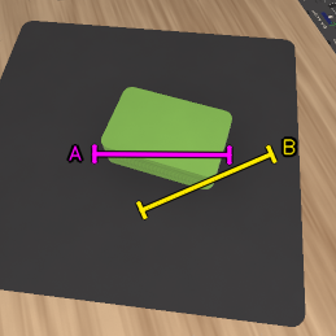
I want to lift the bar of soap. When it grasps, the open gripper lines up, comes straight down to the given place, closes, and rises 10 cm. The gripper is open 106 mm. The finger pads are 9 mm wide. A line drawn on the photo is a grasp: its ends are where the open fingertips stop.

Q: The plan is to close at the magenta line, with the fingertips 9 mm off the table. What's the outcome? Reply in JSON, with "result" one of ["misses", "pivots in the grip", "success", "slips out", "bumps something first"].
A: {"result": "success"}
